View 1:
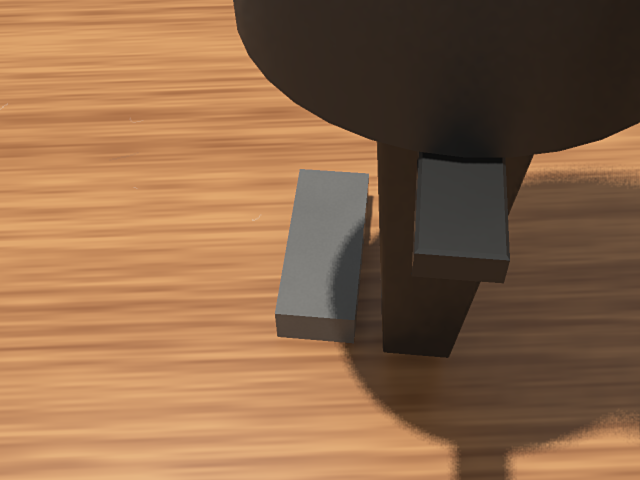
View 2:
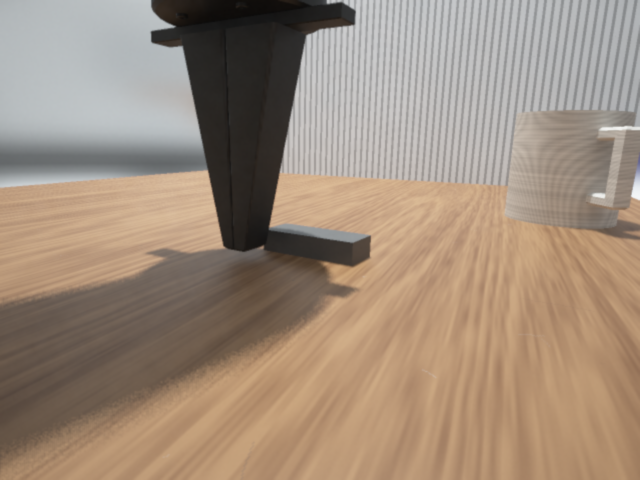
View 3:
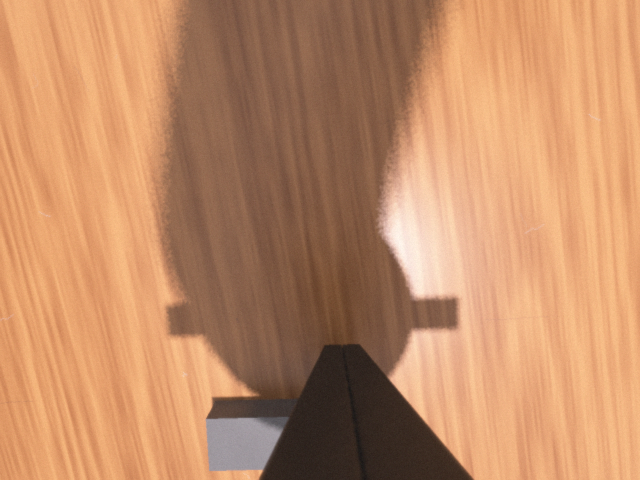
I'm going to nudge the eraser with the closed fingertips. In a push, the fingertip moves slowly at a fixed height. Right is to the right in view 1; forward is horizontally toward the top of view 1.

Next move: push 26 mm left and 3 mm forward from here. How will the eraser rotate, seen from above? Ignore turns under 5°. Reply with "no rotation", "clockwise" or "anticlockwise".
clockwise
